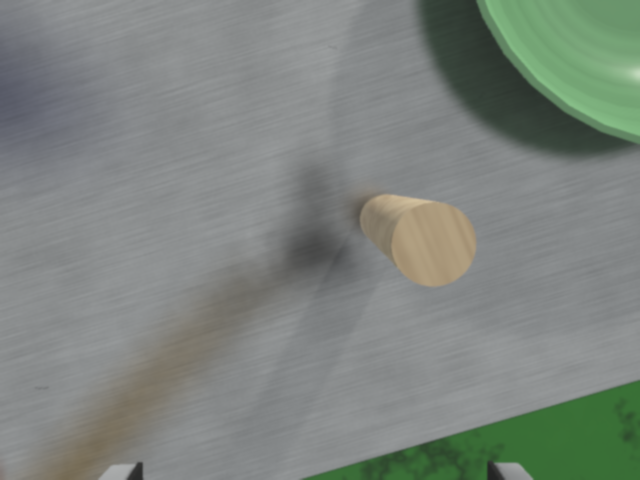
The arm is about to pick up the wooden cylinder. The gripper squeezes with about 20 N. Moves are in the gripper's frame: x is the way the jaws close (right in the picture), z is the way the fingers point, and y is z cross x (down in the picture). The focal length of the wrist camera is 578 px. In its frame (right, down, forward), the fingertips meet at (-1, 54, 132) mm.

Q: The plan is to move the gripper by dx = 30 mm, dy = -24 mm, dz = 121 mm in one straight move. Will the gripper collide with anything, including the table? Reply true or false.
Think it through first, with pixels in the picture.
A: Path of the gripper's tip: (315, 475) to (385, 281)
Height above the table: 147 mm to 27 mm
Nothing is in the way.
Answer: false

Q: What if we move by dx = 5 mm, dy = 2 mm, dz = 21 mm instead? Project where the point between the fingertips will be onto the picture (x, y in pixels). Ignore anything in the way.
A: (333, 443)

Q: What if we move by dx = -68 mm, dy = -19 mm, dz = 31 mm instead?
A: (68, 355)
